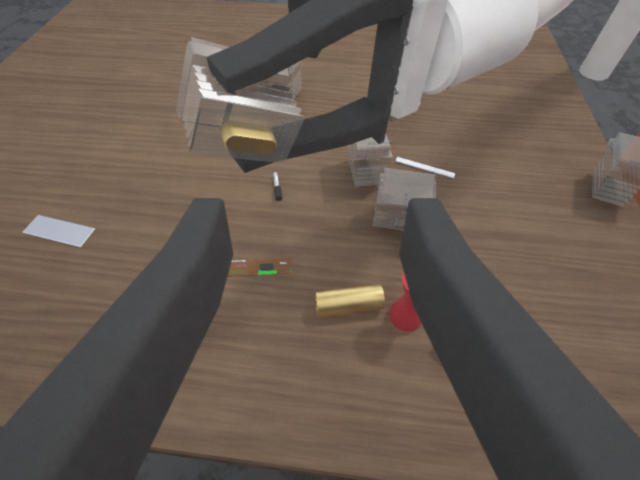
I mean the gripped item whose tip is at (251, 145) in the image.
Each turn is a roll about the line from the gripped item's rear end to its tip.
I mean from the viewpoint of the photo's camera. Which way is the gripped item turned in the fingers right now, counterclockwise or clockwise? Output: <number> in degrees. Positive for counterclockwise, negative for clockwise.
-24.2
